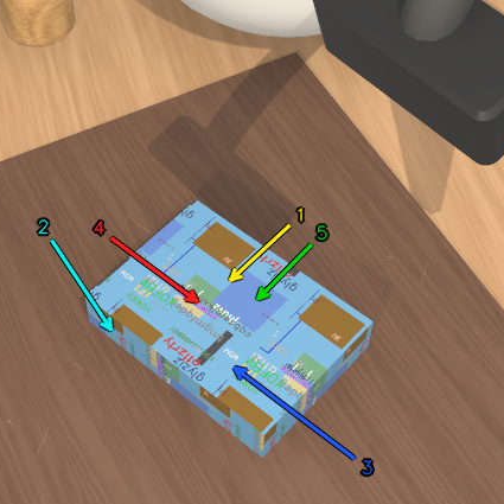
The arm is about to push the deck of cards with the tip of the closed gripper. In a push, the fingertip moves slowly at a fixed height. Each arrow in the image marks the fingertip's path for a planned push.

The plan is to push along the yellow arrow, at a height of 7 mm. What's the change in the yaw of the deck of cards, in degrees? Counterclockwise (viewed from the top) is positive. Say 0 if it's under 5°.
7
